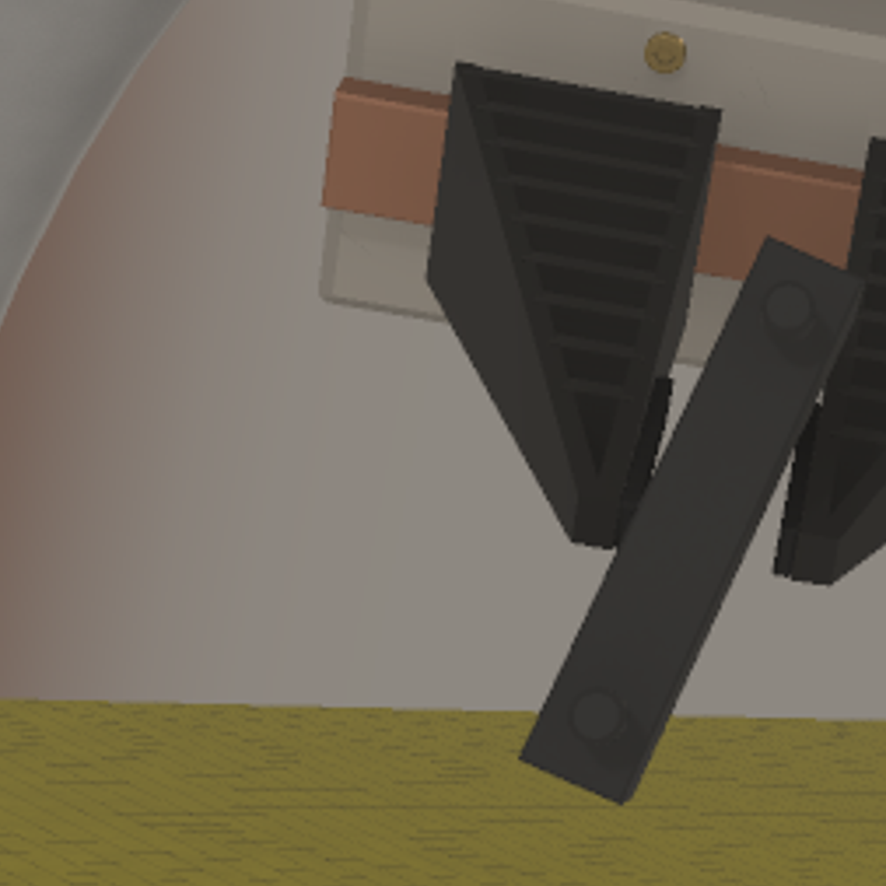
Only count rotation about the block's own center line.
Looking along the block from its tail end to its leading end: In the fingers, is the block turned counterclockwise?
Yes
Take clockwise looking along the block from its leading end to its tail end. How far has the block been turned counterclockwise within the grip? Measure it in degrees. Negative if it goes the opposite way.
-14
